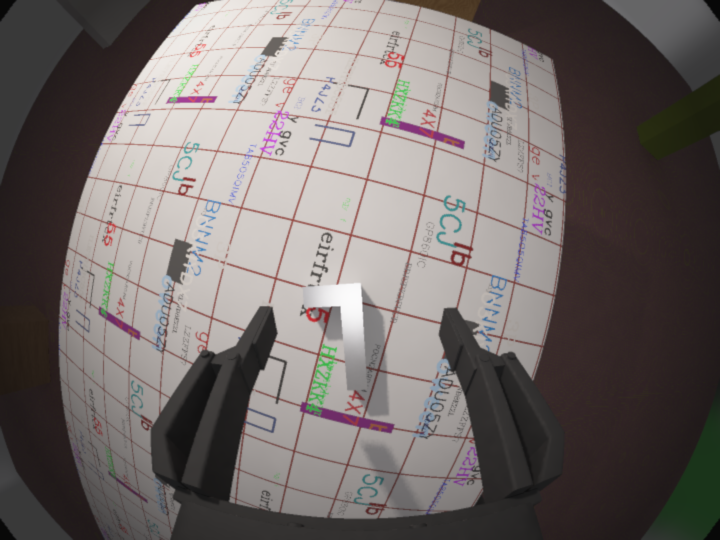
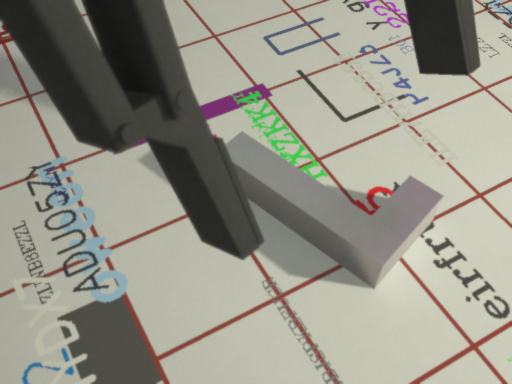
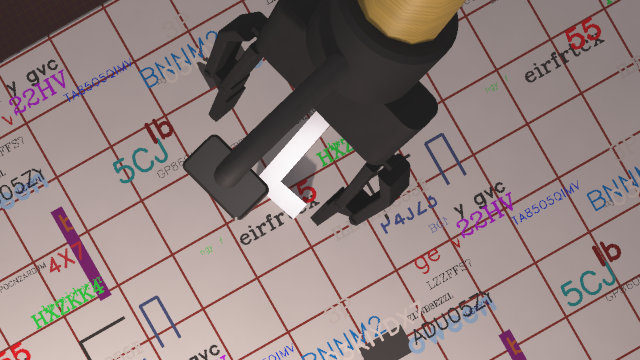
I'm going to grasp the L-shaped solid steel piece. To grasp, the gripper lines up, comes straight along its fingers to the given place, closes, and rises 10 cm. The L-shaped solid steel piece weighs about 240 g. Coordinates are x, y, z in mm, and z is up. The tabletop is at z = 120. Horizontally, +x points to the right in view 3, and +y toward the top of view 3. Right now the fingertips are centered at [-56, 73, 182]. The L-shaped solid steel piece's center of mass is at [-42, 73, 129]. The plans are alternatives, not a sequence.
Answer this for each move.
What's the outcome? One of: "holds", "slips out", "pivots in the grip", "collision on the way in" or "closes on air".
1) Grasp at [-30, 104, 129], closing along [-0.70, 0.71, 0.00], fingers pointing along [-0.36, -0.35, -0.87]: holds
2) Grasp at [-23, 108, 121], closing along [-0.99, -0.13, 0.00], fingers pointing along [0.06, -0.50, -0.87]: collision on the way in
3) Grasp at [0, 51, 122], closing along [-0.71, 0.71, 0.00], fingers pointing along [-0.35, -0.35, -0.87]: collision on the way in
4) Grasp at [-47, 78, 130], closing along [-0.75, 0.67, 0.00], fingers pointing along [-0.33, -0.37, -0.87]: holds
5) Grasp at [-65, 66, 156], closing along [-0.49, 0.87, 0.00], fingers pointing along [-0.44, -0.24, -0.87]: closes on air
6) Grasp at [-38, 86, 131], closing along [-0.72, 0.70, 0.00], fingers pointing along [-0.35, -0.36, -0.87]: holds
